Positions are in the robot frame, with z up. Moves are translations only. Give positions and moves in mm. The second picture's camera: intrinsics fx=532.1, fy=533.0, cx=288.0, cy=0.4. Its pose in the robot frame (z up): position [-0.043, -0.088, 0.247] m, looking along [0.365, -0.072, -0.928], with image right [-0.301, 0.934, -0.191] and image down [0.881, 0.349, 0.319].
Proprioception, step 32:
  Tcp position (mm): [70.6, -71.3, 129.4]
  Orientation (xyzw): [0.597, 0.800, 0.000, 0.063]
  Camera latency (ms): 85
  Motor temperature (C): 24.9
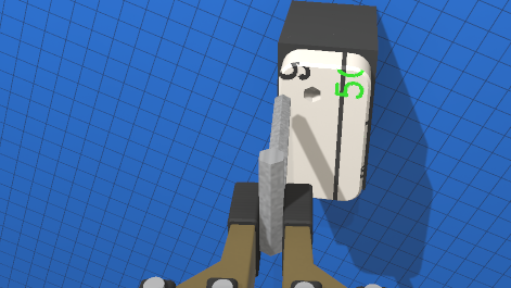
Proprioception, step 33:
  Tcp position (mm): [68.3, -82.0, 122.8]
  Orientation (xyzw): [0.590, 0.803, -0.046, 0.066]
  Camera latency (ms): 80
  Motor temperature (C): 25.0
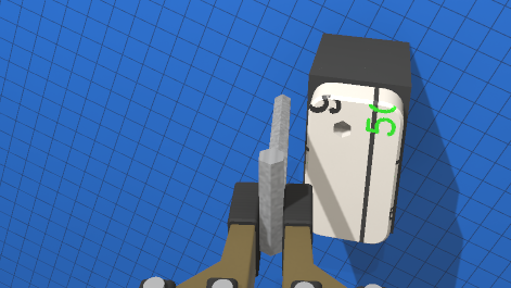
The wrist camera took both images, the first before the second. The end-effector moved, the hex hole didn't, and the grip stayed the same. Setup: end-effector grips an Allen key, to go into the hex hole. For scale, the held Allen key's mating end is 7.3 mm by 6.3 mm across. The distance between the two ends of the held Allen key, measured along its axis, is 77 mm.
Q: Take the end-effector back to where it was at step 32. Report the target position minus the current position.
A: [2.3, 10.7, 6.6]
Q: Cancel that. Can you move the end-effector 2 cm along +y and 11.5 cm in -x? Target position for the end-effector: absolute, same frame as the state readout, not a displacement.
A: [-46.7, -62.0, 122.8]
